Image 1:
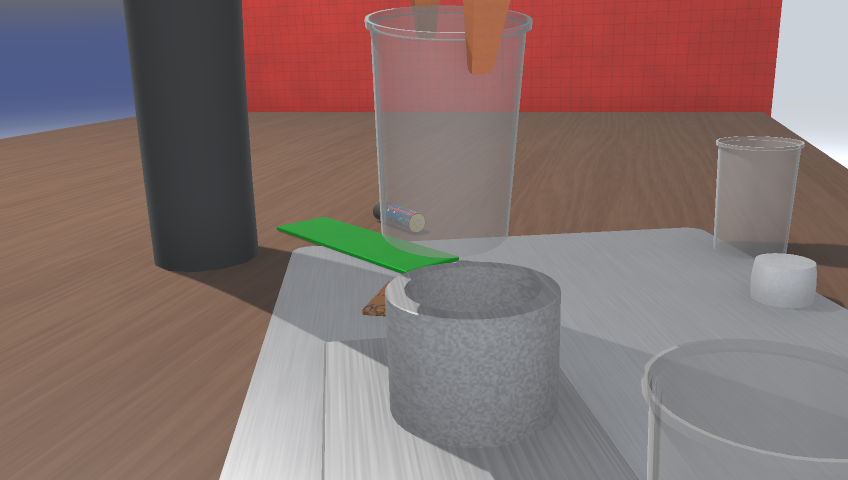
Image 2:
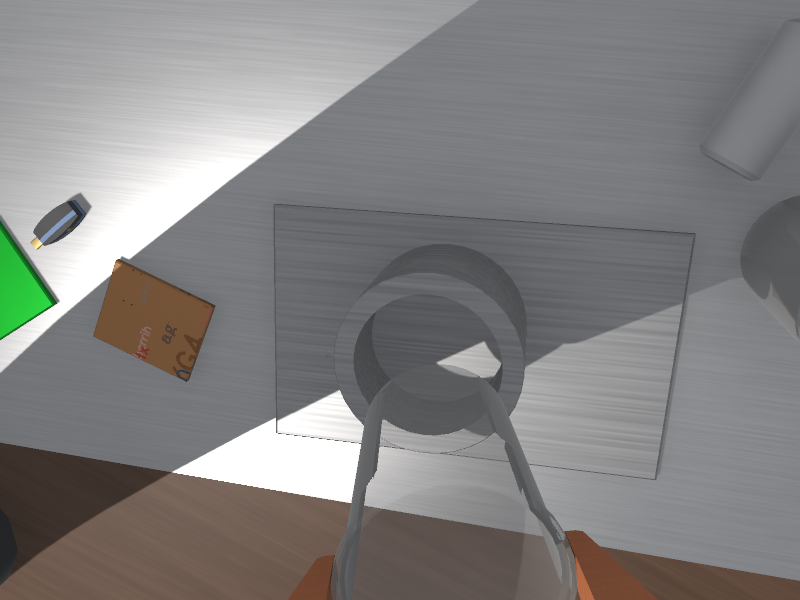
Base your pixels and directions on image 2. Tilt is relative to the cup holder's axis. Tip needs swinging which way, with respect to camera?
Toward the camera.

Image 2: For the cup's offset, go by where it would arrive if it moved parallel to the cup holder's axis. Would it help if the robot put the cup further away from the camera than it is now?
No

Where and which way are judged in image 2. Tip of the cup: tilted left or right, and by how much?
Left by 10°

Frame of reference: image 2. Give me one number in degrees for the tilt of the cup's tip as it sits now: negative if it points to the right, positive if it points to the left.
+10°

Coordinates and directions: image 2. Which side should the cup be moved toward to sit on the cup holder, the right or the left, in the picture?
left
